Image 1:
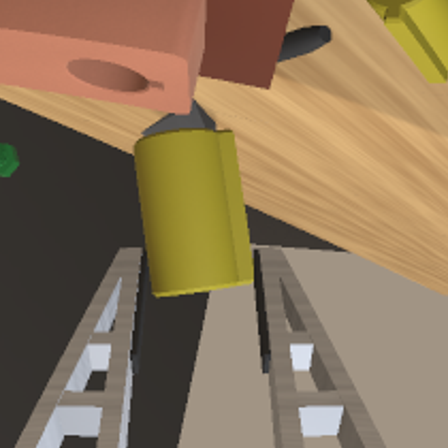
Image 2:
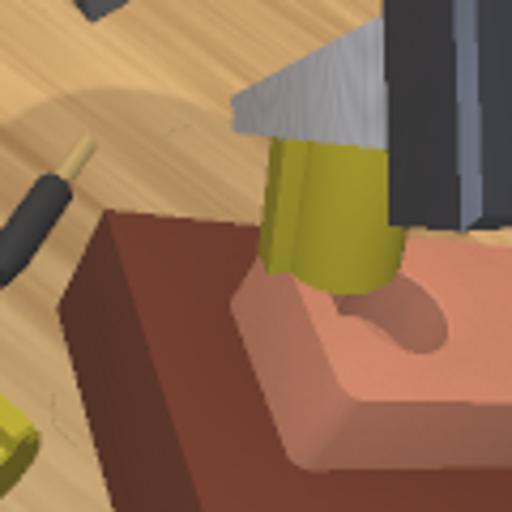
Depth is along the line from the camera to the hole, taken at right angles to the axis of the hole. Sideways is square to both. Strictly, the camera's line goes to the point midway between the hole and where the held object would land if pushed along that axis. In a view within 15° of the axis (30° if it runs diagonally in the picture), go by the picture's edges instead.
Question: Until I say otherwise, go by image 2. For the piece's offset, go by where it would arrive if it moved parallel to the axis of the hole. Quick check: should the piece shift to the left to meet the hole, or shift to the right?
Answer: It should shift to the right.
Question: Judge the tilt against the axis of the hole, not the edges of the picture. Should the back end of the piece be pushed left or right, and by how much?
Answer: Right, 17°
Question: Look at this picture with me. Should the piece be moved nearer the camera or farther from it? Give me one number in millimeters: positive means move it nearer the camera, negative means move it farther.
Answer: -11.7 mm
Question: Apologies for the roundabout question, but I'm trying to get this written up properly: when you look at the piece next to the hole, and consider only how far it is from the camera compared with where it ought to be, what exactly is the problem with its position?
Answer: It's too close to the camera
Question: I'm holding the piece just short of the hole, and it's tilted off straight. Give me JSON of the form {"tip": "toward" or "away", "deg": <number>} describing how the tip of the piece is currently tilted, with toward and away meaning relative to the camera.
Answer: {"tip": "away", "deg": 11}
